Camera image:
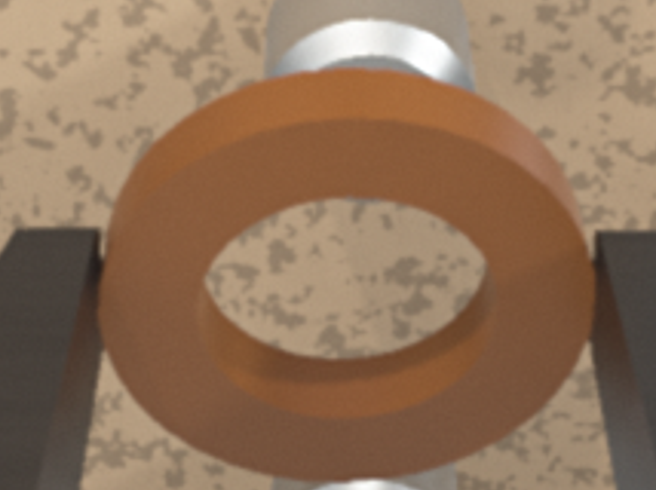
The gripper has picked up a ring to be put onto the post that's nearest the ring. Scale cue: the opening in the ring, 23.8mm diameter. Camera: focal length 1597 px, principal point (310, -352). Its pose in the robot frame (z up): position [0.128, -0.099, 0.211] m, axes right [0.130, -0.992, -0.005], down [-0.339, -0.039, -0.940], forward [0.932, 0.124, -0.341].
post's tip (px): (369, 128)
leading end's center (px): (344, 254)
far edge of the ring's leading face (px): (348, 421)
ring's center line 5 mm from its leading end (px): (347, 302)
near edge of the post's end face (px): (368, 54)
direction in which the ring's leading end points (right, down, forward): [-0.03, -0.42, 0.91]
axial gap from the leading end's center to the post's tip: 8.5 mm
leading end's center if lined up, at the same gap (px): (372, 193)
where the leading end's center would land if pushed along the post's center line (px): (343, 186)

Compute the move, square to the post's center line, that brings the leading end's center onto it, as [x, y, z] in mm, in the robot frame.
[0.3, -2.2, 6.1]

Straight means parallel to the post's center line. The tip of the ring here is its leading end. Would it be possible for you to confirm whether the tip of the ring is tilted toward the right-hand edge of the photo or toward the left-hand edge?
It is tilted toward the left-hand edge.

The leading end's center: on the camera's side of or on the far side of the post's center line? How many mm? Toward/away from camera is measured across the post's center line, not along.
6.1 mm to the far side

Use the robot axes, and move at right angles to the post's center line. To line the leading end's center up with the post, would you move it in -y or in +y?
-y

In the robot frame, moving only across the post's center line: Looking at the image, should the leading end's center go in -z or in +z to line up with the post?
+z
